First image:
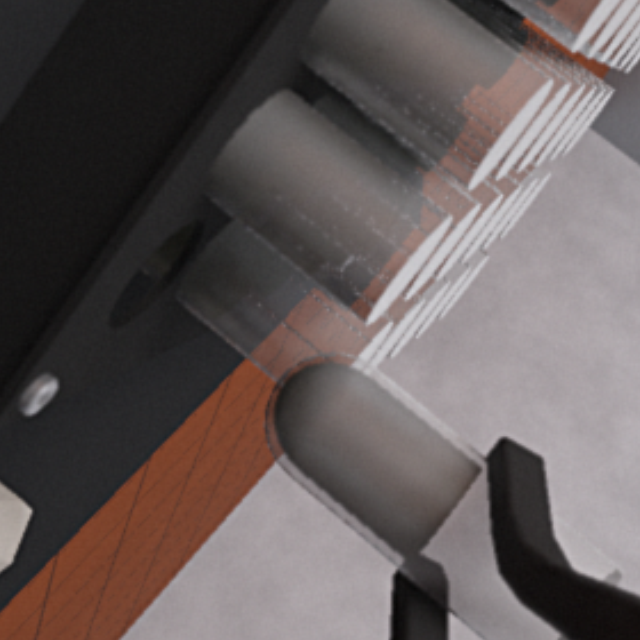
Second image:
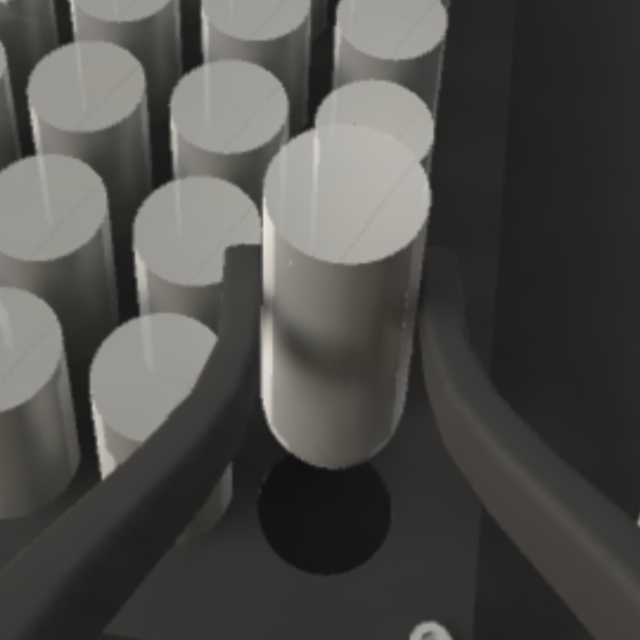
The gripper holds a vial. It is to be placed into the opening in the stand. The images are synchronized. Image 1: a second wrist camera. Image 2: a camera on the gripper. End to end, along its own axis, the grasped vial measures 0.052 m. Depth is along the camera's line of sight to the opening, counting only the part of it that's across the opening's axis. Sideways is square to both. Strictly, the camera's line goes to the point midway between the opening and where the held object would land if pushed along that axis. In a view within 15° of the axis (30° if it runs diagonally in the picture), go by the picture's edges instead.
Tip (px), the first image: [281, 378]
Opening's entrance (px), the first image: [157, 274]
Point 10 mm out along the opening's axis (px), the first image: [210, 318]
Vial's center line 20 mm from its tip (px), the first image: [393, 471]
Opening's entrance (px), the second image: [324, 505]
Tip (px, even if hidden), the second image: [331, 425]
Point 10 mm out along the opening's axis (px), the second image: [327, 471]
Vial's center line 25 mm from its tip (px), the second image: [337, 322]
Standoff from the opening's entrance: 23.2 mm
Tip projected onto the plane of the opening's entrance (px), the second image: [325, 506]
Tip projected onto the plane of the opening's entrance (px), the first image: [156, 275]
